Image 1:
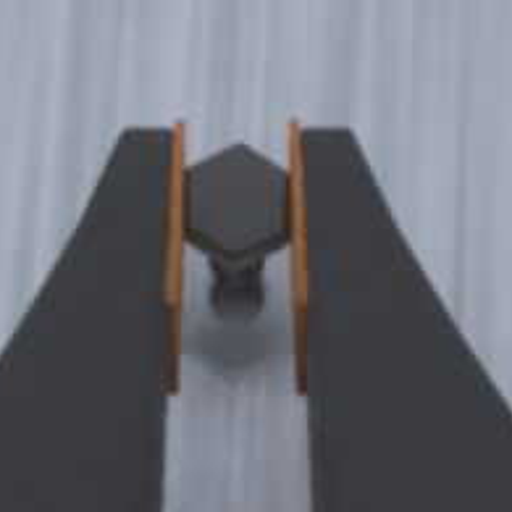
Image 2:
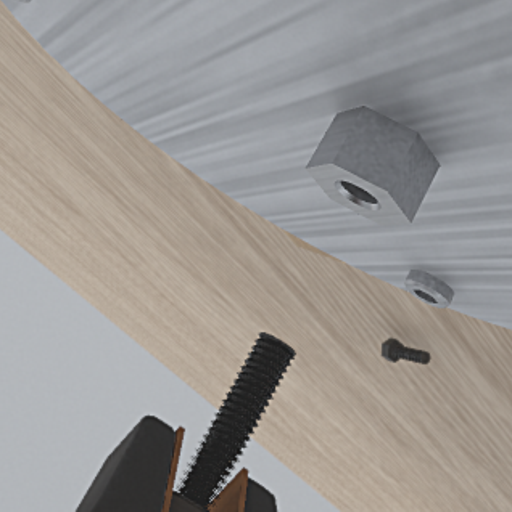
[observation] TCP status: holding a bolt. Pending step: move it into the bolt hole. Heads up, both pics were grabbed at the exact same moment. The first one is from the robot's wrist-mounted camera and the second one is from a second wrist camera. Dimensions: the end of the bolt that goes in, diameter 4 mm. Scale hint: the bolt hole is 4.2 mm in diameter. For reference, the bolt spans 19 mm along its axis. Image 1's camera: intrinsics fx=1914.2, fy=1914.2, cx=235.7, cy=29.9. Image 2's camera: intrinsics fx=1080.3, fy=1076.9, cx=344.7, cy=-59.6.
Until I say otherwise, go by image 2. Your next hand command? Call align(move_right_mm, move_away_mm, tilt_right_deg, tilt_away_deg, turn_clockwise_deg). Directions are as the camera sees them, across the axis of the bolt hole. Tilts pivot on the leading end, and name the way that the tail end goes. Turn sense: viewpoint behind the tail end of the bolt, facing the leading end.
align(0.0, 0.1, 0, 0, 0)
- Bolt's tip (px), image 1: (236, 259)
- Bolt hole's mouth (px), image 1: (236, 296)
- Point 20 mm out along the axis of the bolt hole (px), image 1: (236, 245)
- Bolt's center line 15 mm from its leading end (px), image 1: (236, 213)
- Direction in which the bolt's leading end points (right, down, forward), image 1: [0.00, 0.30, 0.95]
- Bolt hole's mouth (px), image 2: (357, 195)
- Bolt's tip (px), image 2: (278, 342)
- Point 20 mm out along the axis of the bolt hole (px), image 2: (254, 386)
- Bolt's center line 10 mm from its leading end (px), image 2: (220, 448)
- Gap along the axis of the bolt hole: 15.7 mm
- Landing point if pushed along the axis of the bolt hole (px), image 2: (357, 195)
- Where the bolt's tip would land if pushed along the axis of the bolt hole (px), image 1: (236, 297)
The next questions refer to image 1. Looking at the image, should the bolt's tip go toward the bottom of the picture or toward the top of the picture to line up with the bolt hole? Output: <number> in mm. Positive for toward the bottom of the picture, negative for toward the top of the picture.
-0.1
